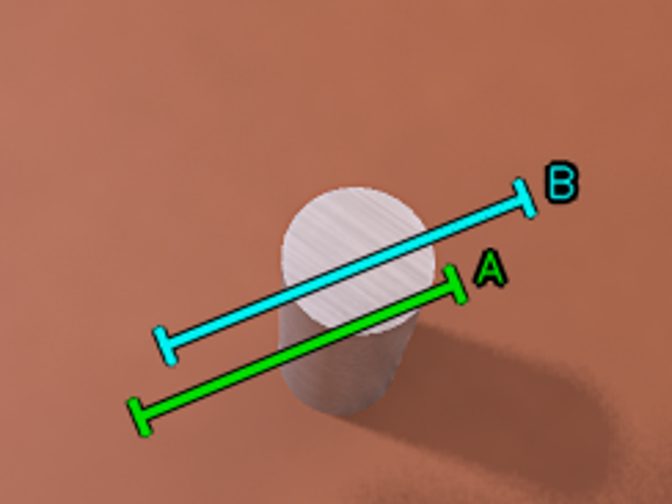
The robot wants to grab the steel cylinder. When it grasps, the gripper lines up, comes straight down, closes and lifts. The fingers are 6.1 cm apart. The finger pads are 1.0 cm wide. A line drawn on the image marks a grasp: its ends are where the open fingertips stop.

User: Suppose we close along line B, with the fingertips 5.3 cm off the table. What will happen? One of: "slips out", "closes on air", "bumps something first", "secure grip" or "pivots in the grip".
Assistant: secure grip
